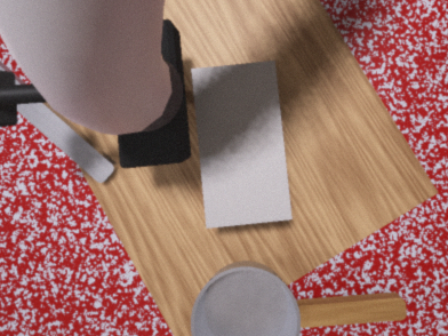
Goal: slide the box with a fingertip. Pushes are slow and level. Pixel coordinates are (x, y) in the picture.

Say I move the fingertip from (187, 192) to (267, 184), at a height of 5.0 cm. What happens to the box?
It slides, and turns counterclockwise by about 40° (seen from above).
